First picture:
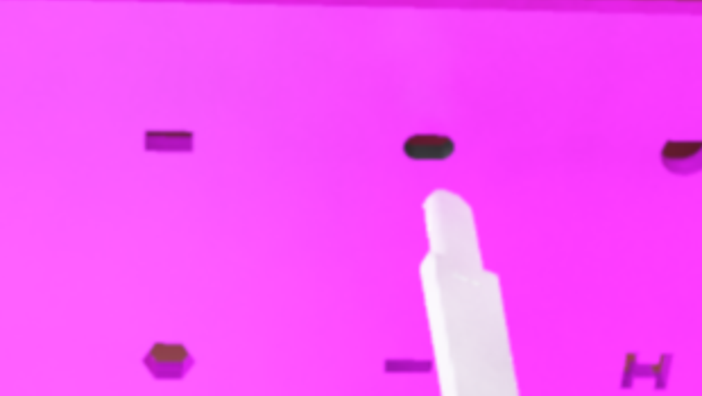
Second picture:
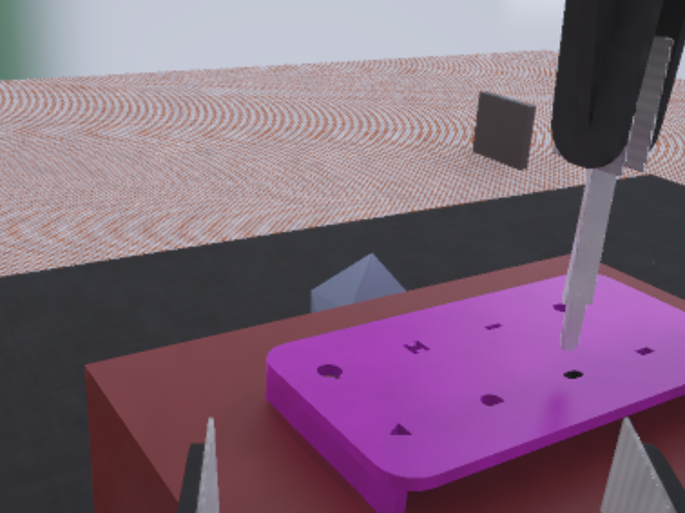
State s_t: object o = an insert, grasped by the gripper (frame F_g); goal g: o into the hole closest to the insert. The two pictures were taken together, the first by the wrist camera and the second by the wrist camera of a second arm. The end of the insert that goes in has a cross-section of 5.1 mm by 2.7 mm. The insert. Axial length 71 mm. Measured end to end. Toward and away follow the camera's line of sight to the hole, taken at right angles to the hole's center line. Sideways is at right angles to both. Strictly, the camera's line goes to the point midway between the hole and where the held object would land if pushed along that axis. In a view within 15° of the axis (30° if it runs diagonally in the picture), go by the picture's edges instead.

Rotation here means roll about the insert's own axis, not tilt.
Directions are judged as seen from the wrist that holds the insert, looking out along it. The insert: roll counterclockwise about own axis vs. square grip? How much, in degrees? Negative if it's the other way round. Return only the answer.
-24

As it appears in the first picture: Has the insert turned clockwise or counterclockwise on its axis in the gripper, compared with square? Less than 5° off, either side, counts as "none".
Clockwise

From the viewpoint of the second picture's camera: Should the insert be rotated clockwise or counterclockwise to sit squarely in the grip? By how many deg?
Counterclockwise, 24°

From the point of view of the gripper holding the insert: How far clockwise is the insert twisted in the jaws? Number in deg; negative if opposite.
24
